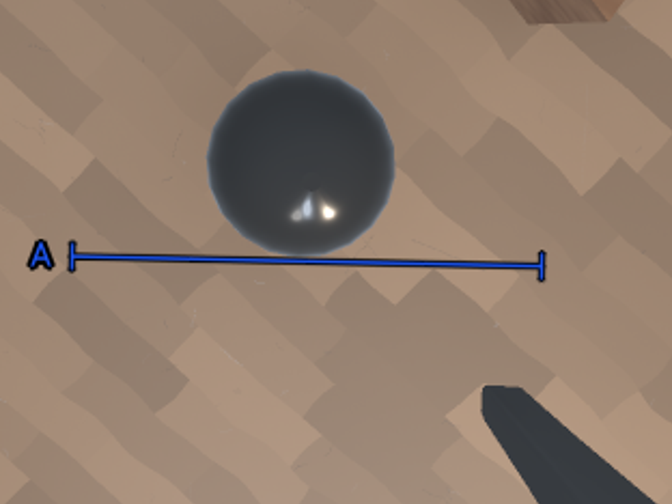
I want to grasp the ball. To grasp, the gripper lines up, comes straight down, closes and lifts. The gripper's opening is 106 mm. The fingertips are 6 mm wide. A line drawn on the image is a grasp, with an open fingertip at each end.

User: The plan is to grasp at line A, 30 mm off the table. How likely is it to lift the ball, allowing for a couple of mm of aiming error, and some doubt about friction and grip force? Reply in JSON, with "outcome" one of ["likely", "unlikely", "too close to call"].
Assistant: {"outcome": "unlikely"}
